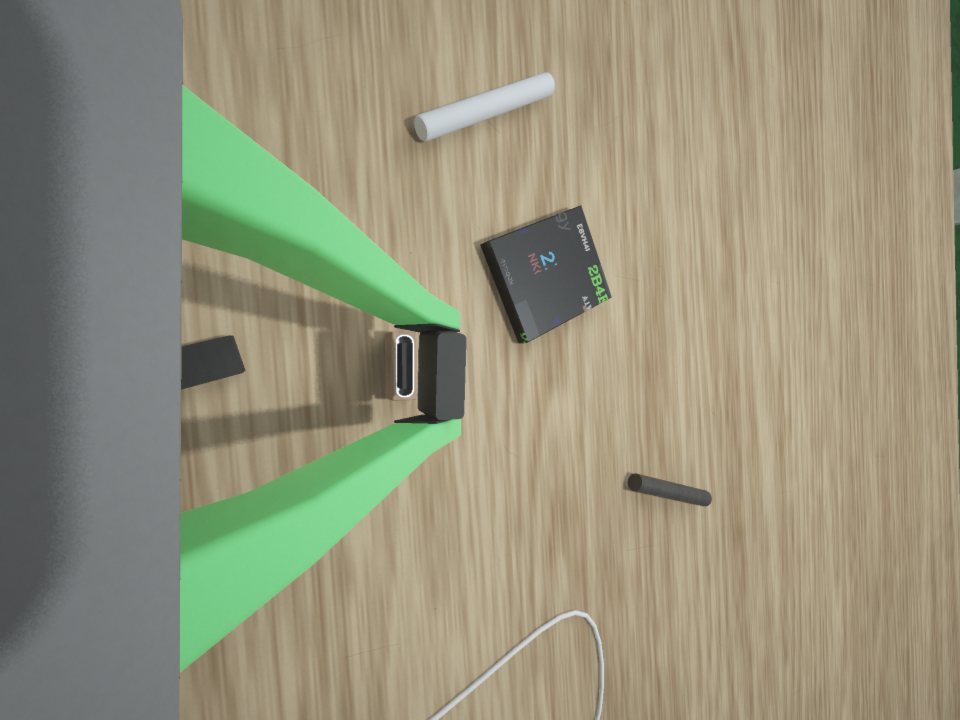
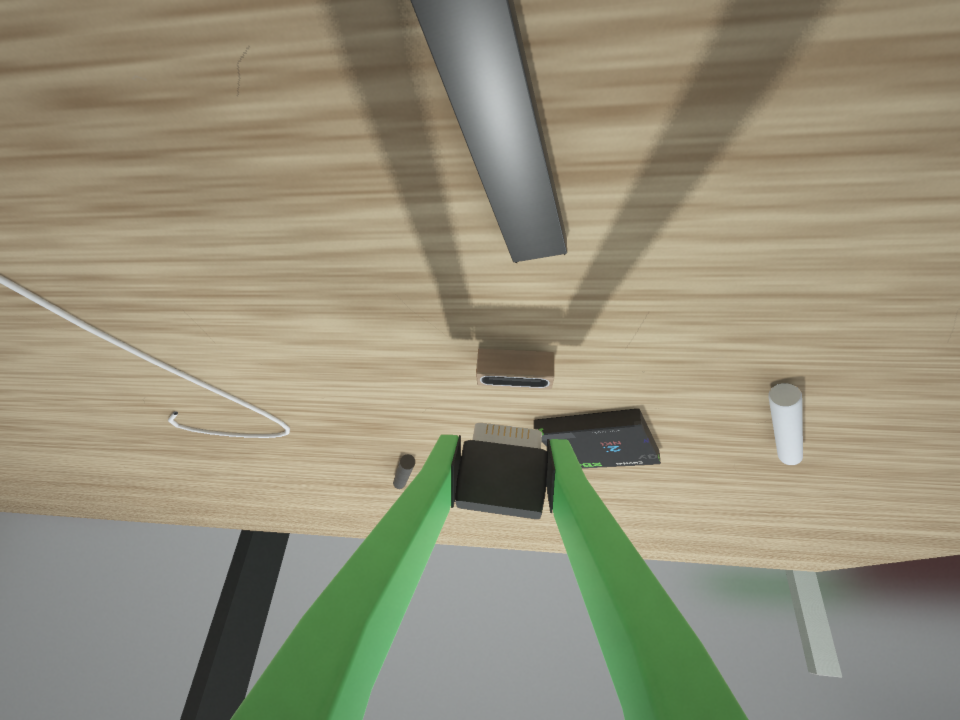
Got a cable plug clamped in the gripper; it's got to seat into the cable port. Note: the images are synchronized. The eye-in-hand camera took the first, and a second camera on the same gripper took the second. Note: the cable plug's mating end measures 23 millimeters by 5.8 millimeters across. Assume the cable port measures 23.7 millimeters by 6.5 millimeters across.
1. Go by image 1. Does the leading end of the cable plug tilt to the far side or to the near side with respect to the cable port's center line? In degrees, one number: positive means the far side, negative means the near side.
4

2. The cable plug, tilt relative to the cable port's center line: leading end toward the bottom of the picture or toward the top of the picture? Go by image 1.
up

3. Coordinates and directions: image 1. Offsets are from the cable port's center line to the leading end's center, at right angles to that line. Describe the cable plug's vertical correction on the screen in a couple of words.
Move it up

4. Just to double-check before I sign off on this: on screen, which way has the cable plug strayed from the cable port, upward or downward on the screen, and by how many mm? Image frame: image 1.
Downward, 1.3 mm

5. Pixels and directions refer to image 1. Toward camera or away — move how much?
2.0 mm toward the camera.

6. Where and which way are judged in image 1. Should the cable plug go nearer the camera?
Yes
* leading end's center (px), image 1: (425, 369)
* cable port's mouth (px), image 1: (405, 366)
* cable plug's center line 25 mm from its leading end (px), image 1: (448, 376)
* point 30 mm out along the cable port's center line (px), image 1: (433, 366)
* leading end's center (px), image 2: (508, 429)
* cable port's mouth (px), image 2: (514, 381)
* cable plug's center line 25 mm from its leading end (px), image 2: (499, 502)
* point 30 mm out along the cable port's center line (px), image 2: (510, 464)
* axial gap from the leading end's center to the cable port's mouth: 17.2 mm
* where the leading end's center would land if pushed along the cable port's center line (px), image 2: (510, 384)
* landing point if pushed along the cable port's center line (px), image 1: (409, 369)
